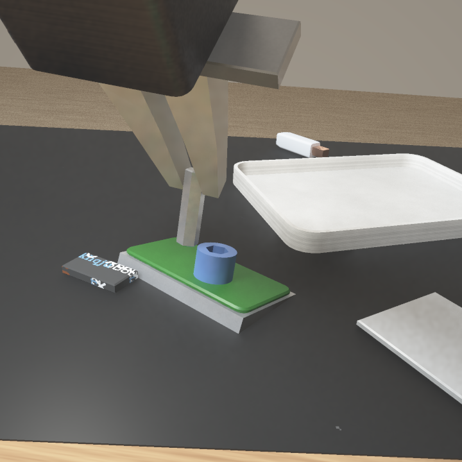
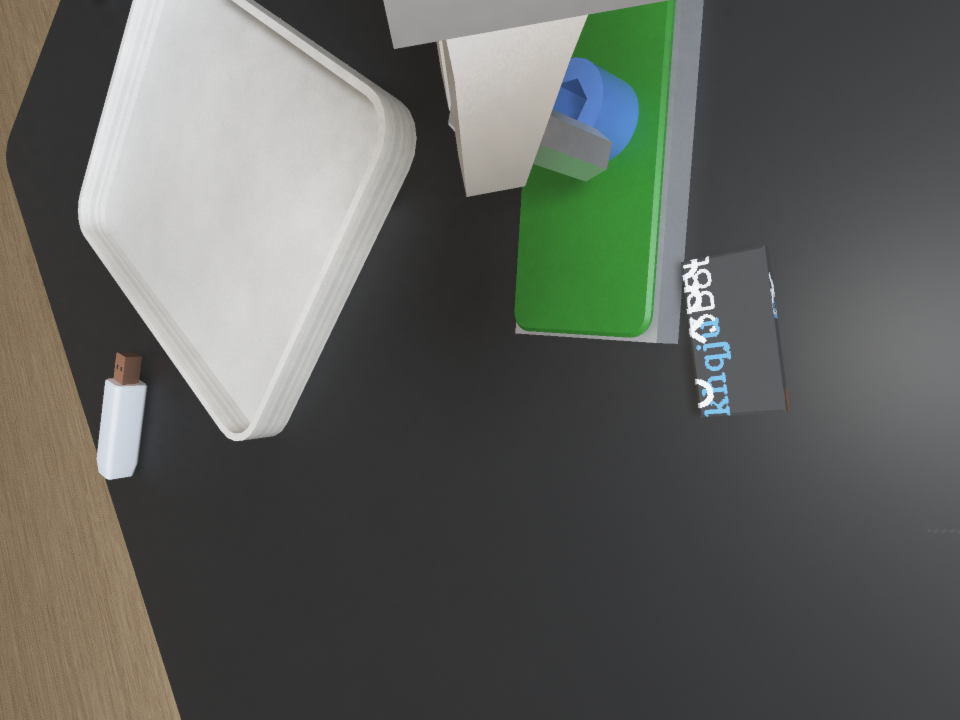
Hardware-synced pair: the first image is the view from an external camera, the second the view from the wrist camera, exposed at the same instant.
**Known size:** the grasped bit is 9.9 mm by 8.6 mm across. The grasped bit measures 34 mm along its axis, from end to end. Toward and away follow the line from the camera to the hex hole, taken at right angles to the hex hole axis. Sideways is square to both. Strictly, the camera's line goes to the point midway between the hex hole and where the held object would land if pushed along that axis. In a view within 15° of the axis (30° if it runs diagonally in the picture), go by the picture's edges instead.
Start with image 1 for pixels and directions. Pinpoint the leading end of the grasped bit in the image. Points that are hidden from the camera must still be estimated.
[187, 243]
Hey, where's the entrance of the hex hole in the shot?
[217, 249]
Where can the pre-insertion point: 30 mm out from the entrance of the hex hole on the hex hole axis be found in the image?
[227, 184]
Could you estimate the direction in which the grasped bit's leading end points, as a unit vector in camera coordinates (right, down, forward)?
[-0.15, 0.94, 0.31]
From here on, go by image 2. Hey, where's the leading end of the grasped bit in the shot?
[592, 156]
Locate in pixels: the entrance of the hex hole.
[565, 104]
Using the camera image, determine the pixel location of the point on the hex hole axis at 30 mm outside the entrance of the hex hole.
[456, 52]
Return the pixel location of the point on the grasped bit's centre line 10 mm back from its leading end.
[561, 143]
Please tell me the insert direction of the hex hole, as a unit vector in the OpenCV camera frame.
[0.71, 0.00, 0.70]
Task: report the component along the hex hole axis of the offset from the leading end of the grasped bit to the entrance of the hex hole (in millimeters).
0.2 mm
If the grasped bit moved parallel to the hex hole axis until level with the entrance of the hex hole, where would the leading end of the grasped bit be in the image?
[593, 156]
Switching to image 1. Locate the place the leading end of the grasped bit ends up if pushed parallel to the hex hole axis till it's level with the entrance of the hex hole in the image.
[187, 244]
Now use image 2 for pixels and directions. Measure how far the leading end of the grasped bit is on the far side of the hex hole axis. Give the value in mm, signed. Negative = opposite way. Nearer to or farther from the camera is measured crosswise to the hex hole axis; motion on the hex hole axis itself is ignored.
-12.1
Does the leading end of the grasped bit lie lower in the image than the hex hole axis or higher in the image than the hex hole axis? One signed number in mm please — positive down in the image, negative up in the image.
6.7
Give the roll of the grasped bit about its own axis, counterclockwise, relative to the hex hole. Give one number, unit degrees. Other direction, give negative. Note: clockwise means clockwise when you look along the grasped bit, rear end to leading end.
20.2
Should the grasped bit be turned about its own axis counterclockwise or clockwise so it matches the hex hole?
Clockwise
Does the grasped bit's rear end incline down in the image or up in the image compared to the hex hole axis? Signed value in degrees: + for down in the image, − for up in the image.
0.3
